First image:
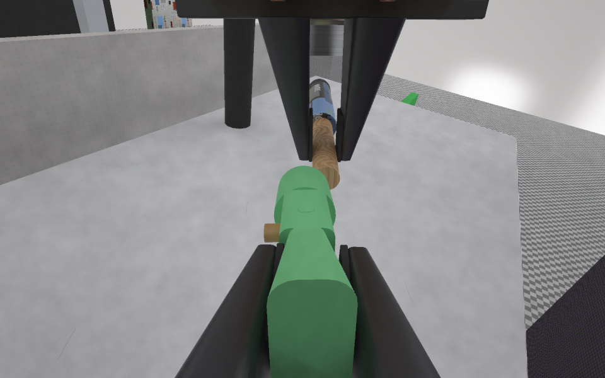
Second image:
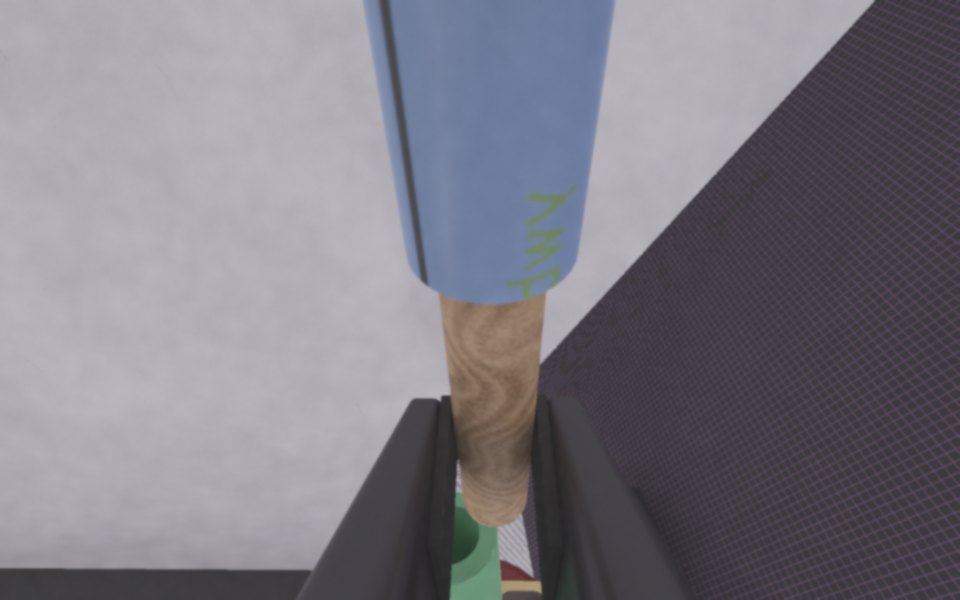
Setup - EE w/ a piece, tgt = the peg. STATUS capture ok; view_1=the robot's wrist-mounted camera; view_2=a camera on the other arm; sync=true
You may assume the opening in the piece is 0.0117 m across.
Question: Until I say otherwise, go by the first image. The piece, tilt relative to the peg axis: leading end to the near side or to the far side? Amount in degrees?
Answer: Far side, 12°
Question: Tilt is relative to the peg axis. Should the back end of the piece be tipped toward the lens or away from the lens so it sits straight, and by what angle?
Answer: Away from the lens, 12°
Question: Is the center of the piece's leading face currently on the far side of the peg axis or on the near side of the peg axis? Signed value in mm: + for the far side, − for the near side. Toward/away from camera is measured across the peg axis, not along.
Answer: -2.7
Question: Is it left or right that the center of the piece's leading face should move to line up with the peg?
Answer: Right
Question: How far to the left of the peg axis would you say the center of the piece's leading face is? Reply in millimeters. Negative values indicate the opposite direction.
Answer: +8.6
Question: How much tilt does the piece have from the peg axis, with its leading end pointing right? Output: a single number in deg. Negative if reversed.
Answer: -3
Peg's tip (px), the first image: (326, 179)
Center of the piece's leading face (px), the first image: (303, 189)
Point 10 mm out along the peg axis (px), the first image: (327, 193)
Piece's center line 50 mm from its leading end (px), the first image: (307, 276)
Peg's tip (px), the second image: (494, 494)
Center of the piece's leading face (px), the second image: (447, 533)
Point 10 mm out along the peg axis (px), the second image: (494, 517)
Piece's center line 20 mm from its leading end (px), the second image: (457, 591)
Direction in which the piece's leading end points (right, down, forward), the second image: [-0.06, -0.85, -0.53]
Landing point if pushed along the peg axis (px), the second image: (442, 508)
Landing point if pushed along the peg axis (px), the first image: (304, 173)
